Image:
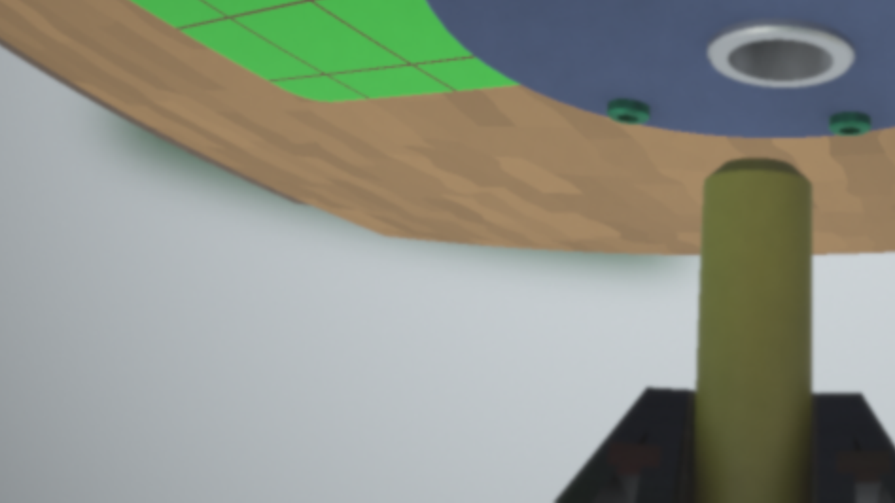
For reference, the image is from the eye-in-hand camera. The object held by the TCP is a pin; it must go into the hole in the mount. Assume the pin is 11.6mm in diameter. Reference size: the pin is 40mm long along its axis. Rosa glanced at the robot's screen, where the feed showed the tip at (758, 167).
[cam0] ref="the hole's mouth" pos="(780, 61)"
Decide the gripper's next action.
Shift the pin 2.2 mm right and 1.0 mm away from the camera. Then push it straight in.
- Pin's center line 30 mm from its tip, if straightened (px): (752, 448)
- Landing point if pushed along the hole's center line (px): (761, 57)
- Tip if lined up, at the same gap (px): (778, 170)
